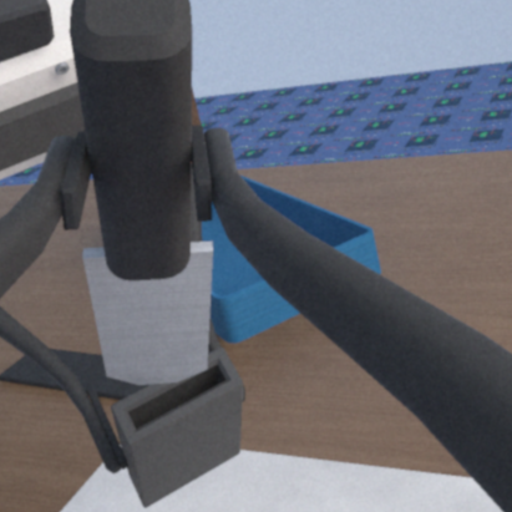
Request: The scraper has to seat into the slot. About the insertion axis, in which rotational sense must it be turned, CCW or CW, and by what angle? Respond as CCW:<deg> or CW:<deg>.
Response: CCW:24
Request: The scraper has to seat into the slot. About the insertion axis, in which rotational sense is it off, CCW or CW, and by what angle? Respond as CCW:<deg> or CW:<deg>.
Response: CW:24
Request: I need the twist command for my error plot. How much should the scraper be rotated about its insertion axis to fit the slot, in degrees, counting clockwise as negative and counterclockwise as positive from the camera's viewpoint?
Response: 24°
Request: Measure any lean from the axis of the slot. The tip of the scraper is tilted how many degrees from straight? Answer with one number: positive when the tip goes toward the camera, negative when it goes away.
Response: -2°
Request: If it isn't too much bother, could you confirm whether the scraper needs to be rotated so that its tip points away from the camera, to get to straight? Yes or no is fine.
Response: No
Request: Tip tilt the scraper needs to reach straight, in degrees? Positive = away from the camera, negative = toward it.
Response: -2°
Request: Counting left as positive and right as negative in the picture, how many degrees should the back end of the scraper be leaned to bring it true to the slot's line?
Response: 2°
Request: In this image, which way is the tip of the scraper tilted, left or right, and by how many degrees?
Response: Left, 2 degrees
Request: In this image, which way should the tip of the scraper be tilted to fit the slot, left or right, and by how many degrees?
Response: Right, 2 degrees
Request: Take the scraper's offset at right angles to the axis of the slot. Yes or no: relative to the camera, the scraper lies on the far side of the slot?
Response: No
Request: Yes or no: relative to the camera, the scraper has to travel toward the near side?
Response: No
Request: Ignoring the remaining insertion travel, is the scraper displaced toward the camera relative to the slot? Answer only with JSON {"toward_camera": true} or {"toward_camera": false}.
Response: {"toward_camera": true}
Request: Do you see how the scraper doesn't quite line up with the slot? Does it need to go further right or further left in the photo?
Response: It needs to go further right.
